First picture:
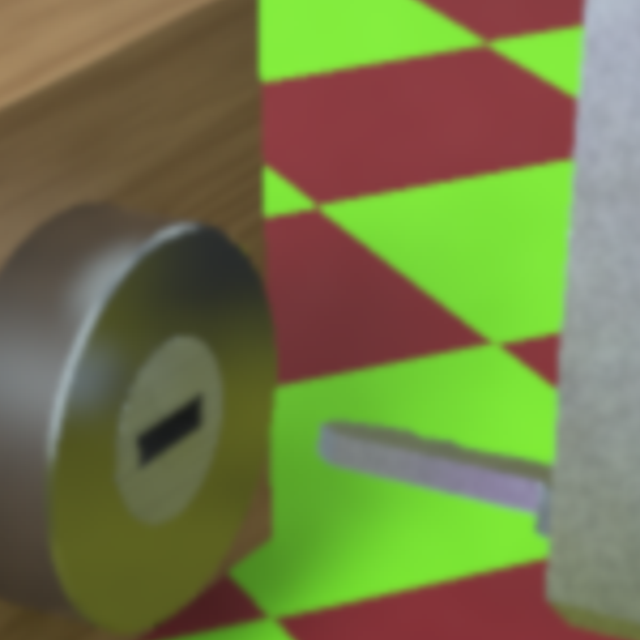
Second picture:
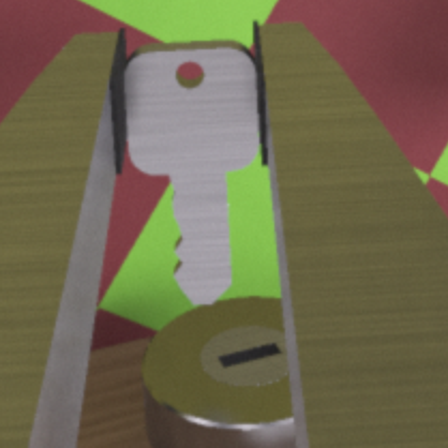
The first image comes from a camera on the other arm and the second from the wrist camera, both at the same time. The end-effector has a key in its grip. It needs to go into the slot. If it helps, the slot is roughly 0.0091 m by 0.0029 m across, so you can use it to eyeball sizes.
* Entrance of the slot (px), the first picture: [170, 430]
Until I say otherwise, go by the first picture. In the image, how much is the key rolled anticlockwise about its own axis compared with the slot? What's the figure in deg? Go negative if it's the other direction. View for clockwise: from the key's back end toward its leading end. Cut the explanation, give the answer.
-17.4
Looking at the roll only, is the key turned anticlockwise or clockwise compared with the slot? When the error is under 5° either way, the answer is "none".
Clockwise
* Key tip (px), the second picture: [202, 299]
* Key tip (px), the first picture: [327, 436]
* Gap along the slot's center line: 10.0 mm
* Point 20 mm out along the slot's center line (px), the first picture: [400, 486]
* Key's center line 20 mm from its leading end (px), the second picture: [195, 171]
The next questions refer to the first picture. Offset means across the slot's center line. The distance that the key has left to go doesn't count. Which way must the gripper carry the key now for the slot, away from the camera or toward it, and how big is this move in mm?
Toward the camera, 6.0 mm.
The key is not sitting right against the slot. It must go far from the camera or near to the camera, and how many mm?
Near to the camera, by 6.0 mm.
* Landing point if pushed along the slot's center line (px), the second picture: [206, 362]
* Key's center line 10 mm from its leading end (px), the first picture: [443, 464]
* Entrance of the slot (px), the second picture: [249, 355]
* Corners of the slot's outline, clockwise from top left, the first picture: [136, 435], [201, 391], [203, 425], [138, 470]
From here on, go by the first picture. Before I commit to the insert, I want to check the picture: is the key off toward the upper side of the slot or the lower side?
It's off toward the upper side in the picture.
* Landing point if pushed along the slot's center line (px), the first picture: [215, 410]
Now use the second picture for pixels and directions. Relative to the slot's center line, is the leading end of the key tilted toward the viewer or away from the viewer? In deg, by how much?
0.0°
